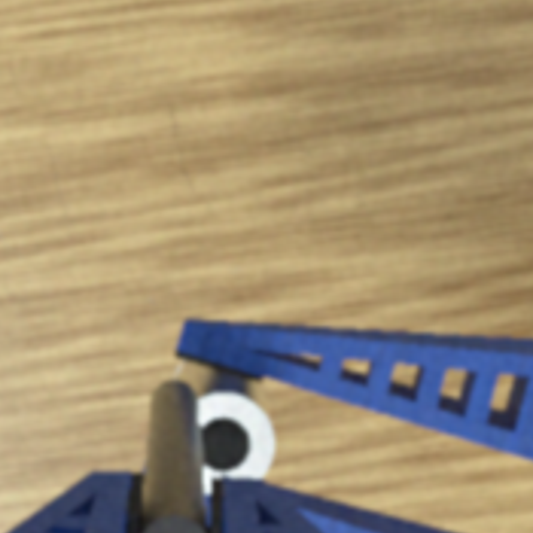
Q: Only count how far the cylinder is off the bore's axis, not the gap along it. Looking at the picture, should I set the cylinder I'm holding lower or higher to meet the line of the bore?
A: lower

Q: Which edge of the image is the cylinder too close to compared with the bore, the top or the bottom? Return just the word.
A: top

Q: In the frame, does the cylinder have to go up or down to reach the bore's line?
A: It has to go down in the frame.

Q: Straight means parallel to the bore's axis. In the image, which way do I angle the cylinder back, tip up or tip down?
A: Tip up

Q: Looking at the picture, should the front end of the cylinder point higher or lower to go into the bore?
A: higher

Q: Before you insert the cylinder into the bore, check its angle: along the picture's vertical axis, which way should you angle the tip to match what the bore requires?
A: Up

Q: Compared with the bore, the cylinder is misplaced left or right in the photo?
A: Left

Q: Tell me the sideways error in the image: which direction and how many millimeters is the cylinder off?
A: Left, 7.2 mm
